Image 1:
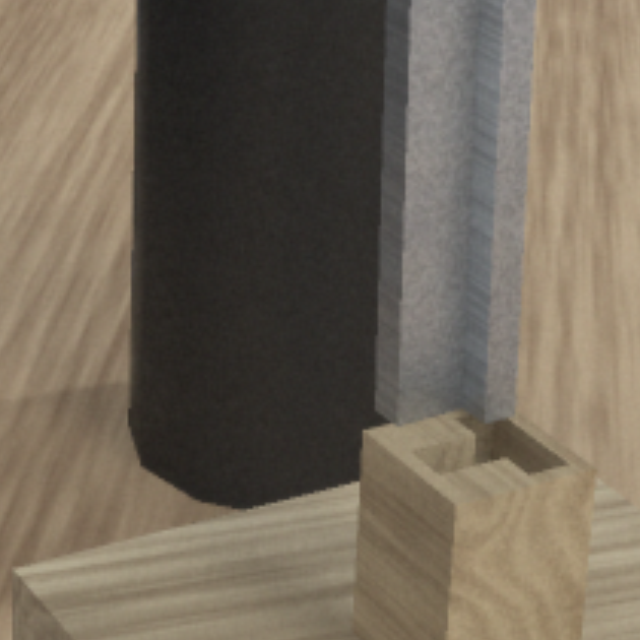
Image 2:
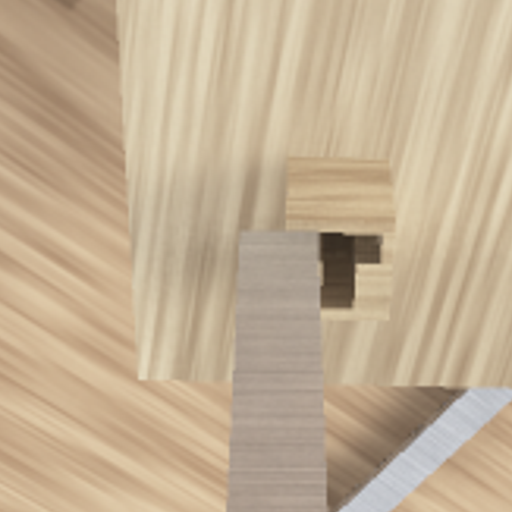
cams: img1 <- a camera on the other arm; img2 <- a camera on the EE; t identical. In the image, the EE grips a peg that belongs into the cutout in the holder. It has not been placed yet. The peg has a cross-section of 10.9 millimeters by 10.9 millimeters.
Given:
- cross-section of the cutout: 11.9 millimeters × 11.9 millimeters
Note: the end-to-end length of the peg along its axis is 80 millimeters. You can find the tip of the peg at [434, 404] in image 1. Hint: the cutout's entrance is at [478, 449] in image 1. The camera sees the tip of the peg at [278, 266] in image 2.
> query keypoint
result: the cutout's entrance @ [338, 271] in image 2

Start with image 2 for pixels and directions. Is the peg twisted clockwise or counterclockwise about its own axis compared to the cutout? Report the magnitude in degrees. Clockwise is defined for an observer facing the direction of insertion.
1° counterclockwise

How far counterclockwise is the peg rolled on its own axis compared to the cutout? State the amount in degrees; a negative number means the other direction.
1

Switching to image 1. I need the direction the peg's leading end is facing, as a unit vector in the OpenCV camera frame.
[0.00, 0.94, 0.34]

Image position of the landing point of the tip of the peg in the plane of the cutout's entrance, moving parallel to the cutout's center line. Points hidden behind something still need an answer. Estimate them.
[434, 408]

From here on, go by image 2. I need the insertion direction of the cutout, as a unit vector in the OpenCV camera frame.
[0.00, -0.66, 0.75]

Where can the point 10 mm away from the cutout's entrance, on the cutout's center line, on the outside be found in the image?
[340, 306]

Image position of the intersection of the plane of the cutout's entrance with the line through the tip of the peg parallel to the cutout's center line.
[278, 264]

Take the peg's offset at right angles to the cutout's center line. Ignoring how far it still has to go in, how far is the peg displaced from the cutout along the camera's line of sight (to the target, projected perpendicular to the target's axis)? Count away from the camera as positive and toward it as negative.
-1.2 mm

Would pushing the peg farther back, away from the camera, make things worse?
No

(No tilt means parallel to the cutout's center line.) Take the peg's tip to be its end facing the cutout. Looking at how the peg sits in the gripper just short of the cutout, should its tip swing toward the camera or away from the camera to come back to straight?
Its tip should swing 2° away from the camera.

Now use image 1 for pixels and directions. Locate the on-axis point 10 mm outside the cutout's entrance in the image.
[485, 350]

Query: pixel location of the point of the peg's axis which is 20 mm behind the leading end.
[441, 211]

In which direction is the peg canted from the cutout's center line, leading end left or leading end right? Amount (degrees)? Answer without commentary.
1° right

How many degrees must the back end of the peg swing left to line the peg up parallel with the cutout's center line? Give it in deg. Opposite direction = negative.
-1
